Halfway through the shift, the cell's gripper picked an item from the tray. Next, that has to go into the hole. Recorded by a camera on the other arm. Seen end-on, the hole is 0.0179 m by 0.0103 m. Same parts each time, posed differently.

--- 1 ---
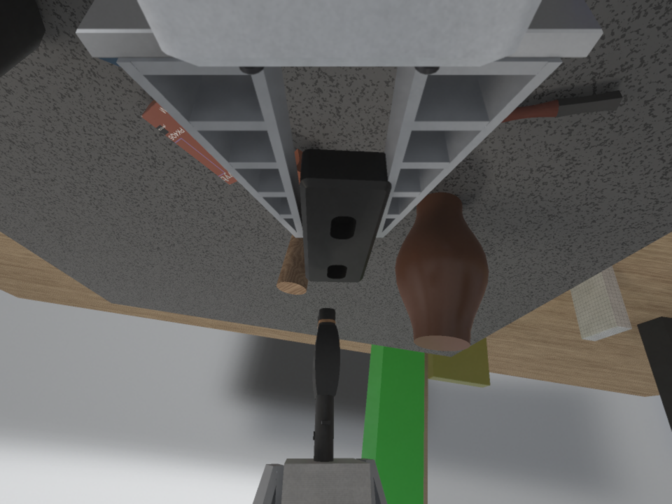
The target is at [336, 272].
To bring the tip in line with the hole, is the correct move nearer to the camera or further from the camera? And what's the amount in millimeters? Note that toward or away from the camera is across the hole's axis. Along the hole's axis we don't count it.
Nearer, 1.4 mm

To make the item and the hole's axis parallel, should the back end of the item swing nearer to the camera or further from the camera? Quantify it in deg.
Further, 2 degrees

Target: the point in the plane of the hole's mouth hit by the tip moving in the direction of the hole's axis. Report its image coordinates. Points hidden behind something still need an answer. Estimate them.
[327, 273]

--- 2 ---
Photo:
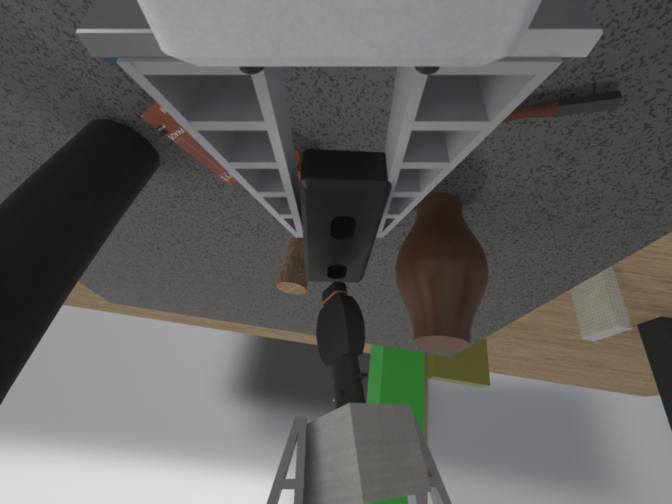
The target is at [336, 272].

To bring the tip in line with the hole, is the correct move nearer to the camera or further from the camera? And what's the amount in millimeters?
Nearer, 4.3 mm

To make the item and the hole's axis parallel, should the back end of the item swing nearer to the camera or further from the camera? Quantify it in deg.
Further, 9 degrees

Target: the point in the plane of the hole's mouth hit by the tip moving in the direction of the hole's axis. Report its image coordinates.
[333, 275]

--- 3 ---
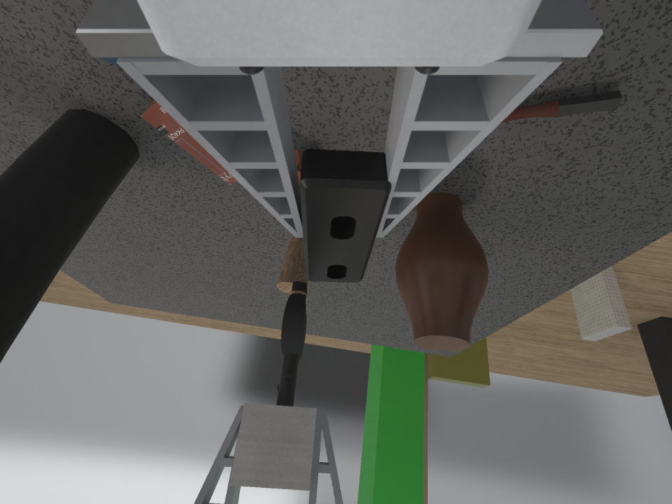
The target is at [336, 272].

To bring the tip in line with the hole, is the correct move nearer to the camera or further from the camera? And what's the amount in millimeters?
Nearer, 15.9 mm

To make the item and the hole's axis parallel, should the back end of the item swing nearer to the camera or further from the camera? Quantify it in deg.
0 degrees

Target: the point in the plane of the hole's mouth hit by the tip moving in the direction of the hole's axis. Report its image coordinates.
[300, 282]

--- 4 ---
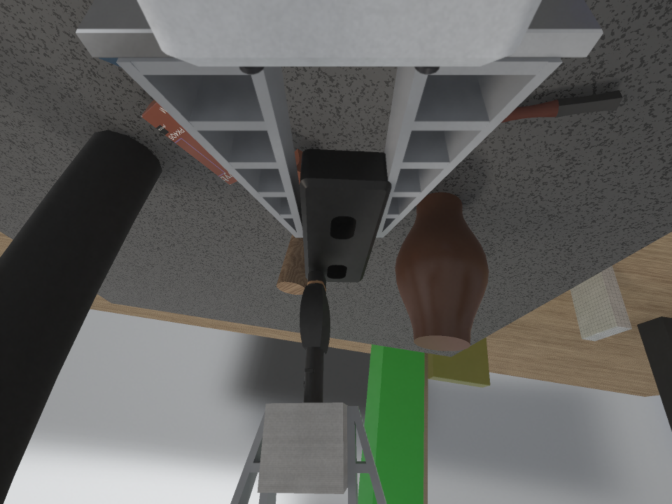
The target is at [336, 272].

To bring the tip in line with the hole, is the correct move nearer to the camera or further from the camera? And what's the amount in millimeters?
Nearer, 1.7 mm

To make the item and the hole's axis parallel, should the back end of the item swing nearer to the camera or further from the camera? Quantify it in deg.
0 degrees

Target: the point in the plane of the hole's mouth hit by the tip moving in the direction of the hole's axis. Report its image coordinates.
[317, 273]

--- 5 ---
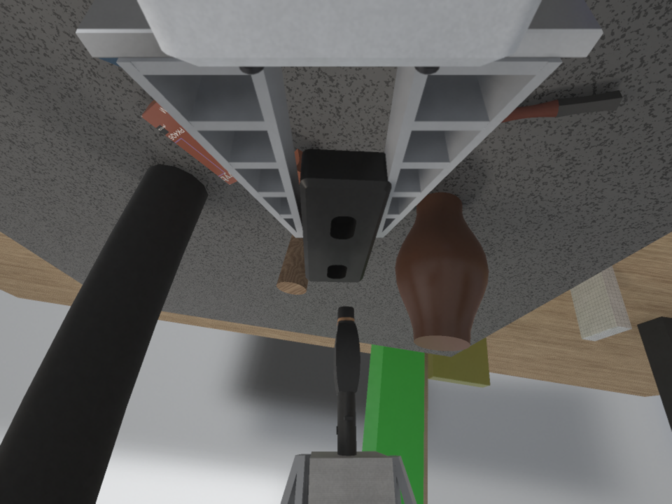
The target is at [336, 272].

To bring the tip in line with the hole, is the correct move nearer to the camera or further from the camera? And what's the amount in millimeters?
Nearer, 3.9 mm

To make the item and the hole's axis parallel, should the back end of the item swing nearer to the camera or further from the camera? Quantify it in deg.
0 degrees

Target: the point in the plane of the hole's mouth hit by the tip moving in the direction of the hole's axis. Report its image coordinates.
[344, 275]

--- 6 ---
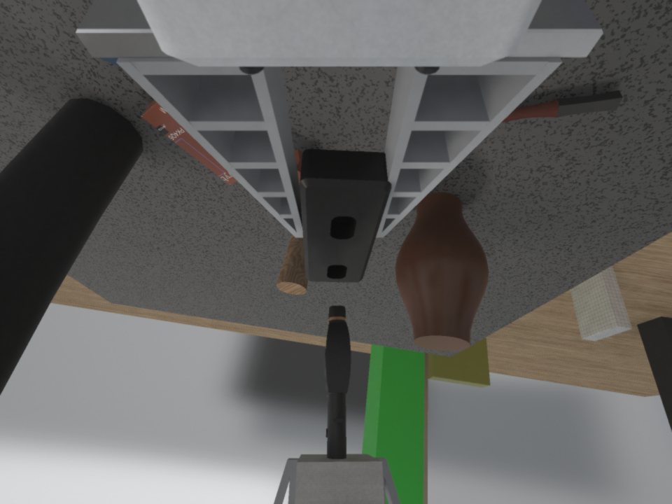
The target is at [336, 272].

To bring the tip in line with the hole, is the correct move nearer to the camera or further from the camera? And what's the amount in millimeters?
0.0 mm

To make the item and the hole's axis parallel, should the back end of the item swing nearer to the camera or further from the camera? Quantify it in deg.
0 degrees

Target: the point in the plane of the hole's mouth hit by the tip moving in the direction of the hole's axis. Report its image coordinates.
[336, 272]

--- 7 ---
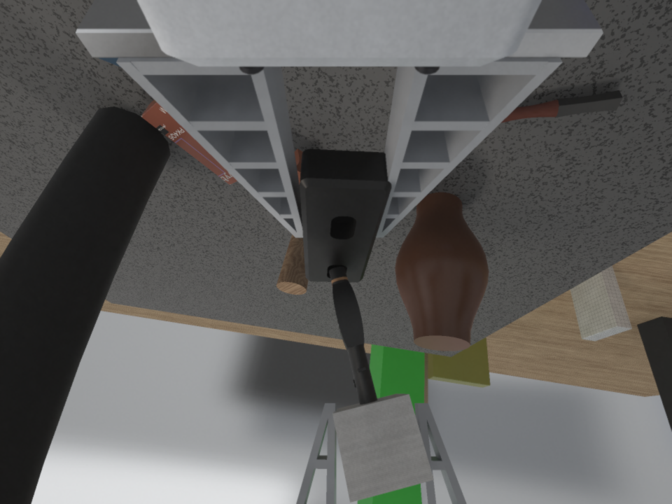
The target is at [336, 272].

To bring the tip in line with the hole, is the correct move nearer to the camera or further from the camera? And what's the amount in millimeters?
Further, 4.9 mm

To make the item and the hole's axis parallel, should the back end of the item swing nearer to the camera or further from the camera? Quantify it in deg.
Nearer, 5 degrees

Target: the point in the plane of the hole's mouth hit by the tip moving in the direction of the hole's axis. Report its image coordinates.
[337, 268]

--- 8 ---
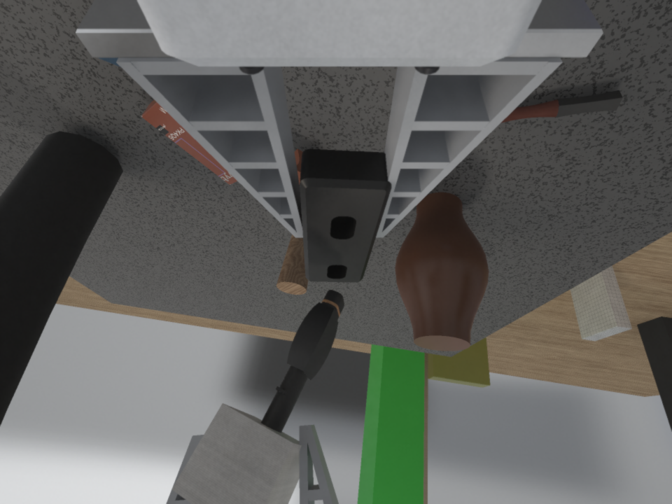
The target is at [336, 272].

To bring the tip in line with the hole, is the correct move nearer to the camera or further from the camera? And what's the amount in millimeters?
Further, 5.1 mm

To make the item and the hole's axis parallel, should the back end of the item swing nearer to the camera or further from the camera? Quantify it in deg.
Further, 2 degrees

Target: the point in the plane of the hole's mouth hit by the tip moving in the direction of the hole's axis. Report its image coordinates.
[336, 268]
